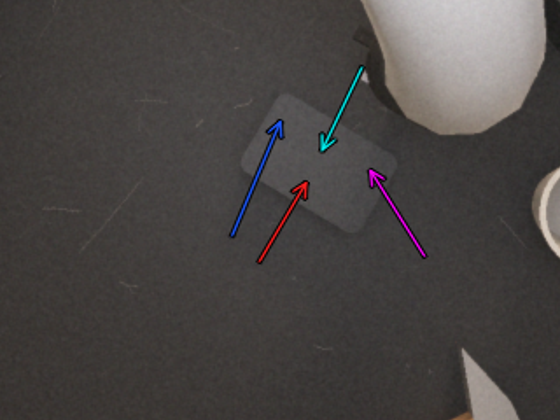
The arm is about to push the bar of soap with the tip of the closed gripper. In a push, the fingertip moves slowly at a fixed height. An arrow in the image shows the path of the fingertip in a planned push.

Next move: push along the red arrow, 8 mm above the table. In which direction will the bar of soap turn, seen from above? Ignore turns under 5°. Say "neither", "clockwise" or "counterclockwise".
neither

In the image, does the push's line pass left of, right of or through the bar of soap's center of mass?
Through it

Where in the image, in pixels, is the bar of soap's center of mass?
(318, 162)

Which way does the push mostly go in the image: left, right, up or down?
up
